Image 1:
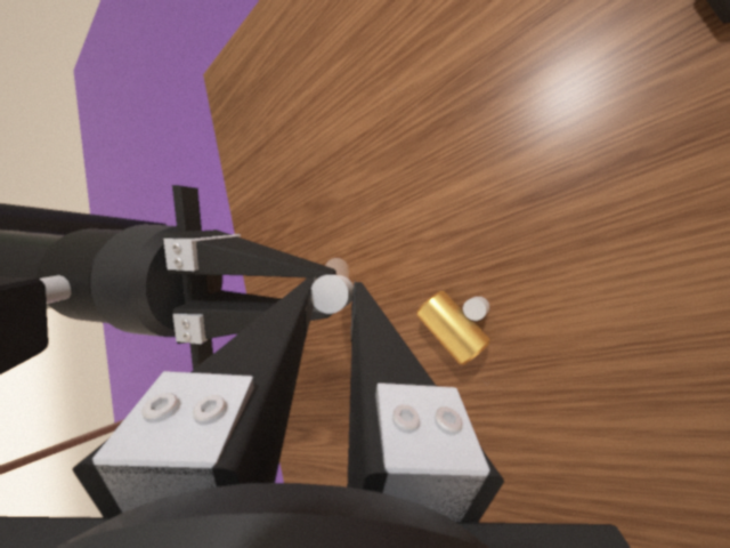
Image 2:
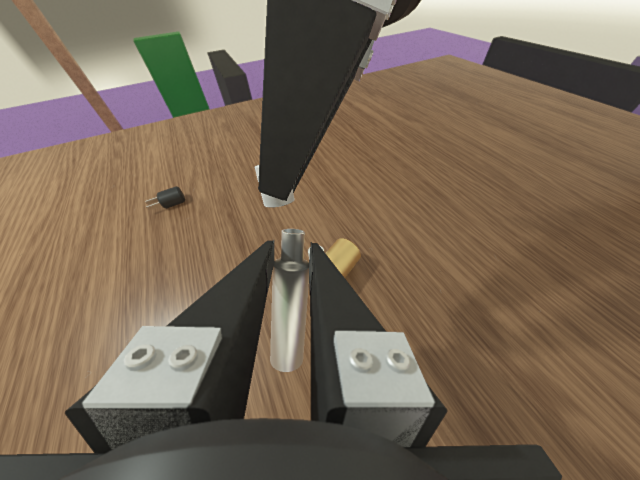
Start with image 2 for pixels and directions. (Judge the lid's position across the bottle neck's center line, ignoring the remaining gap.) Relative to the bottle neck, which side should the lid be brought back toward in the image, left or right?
Right
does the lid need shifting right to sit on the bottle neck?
yes
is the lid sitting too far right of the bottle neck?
no
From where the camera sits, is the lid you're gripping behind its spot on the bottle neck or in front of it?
Behind
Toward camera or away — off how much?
5.2 mm away from the camera.
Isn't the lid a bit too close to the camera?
No
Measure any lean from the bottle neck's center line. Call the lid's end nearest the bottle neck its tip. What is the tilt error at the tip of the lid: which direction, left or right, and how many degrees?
Right, 14°
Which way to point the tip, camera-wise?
Toward the camera.
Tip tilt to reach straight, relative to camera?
9° toward the camera.
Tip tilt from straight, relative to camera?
9° away from the camera.
